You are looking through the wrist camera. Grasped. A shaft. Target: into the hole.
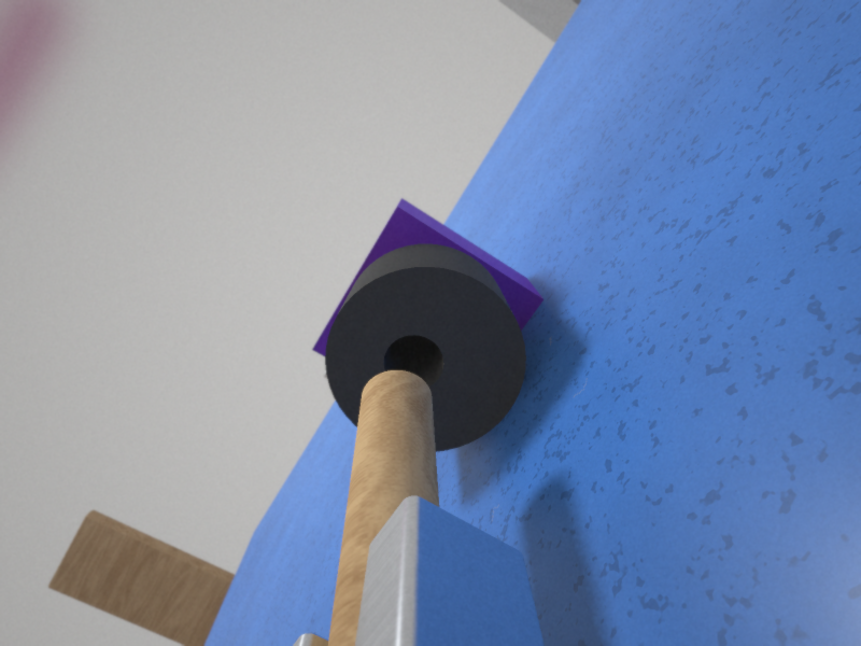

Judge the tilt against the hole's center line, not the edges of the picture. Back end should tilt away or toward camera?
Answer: toward
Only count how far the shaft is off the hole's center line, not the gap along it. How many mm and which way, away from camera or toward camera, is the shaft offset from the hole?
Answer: 2.4 mm toward the camera.
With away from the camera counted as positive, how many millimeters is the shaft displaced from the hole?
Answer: -2.4 mm
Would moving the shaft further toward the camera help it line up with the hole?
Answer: No
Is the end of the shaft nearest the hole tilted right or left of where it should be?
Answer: left
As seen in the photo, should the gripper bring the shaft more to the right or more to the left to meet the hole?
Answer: It should bring it more to the right.
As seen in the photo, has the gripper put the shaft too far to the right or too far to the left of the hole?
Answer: It has put it too far to the left.
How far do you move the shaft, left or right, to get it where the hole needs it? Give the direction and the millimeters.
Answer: 3.8 mm right
